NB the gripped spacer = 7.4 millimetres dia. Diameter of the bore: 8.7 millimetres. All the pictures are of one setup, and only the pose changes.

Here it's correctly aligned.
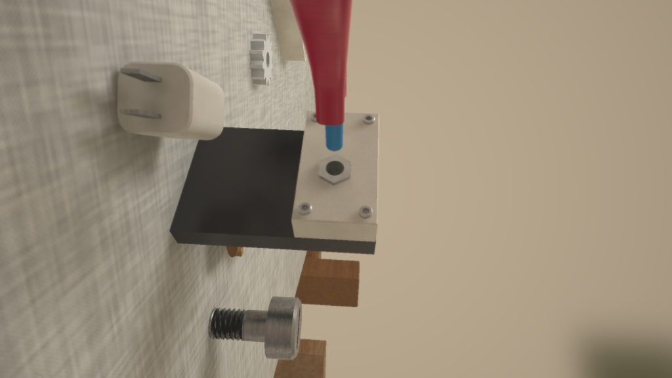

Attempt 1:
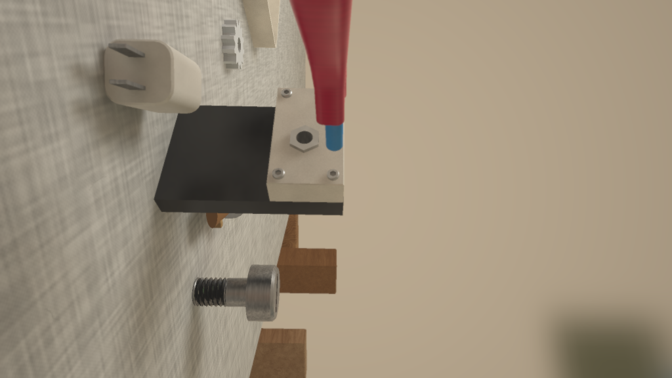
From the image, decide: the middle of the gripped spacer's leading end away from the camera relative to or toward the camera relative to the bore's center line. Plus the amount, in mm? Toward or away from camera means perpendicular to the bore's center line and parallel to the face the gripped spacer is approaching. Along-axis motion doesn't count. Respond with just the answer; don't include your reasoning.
Toward, 26 mm

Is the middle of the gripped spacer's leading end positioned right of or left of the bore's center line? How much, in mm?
Right, 14 mm

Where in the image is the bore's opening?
[304, 137]

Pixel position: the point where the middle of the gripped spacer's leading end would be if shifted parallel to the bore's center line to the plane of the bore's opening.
[333, 178]

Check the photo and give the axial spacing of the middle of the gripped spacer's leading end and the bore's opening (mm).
26 mm

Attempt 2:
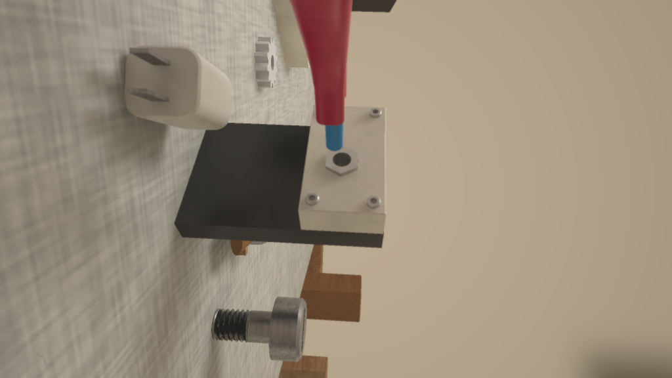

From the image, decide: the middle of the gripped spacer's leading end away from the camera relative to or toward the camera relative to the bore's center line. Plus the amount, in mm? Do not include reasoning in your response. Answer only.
Toward, 3 mm

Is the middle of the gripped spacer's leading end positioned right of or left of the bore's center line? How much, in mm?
Left, 3 mm

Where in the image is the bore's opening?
[341, 159]

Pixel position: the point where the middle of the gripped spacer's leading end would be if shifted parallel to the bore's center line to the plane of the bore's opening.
[334, 163]

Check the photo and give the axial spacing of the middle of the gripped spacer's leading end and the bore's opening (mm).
13 mm

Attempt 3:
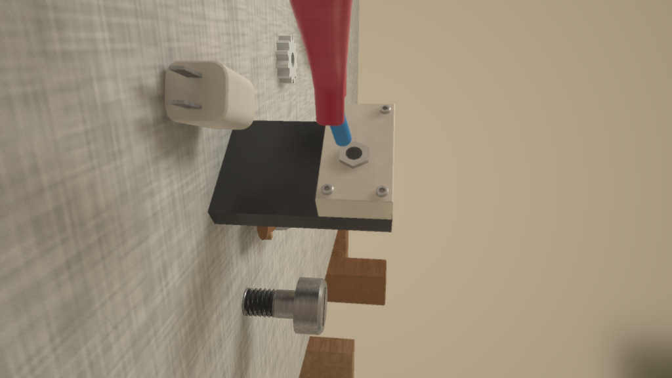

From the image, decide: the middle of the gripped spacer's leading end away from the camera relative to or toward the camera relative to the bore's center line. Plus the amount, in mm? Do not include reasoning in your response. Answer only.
Toward, 17 mm

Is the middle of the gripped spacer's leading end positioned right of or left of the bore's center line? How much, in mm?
Left, 5 mm

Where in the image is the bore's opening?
[353, 153]

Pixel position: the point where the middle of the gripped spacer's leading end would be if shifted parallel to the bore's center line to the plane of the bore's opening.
[346, 179]

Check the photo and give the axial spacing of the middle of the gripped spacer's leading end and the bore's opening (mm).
30 mm

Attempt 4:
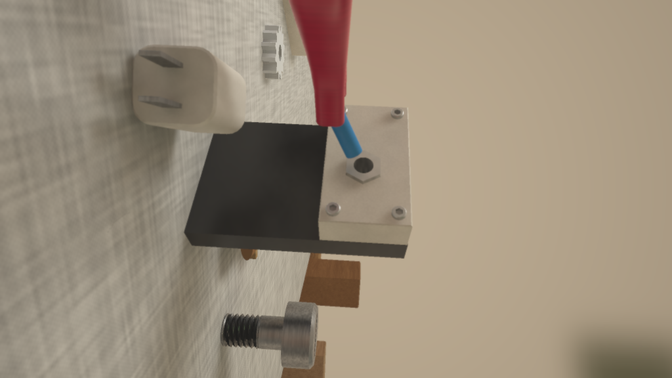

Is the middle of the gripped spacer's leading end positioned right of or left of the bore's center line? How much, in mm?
Left, 4 mm

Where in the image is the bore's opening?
[363, 165]

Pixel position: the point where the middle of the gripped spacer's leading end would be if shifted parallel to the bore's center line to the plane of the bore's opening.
[353, 164]

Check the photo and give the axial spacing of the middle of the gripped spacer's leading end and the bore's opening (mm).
8 mm

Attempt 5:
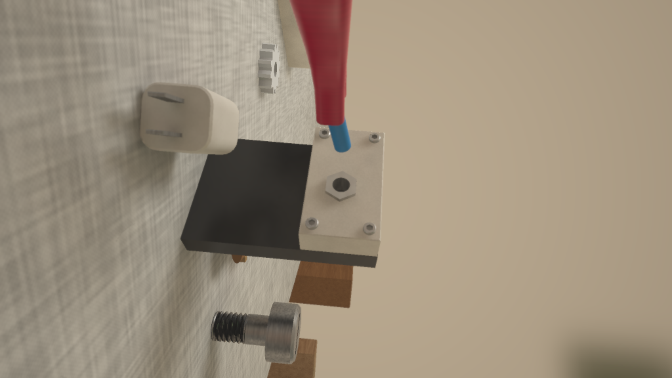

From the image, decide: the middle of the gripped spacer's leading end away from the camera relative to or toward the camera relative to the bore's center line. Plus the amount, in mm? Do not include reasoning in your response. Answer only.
0 mm

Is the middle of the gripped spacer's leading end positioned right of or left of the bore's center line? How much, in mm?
0 mm

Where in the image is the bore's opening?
[341, 184]

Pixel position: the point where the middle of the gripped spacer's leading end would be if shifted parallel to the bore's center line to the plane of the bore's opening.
[340, 185]

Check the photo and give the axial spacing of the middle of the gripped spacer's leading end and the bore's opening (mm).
30 mm
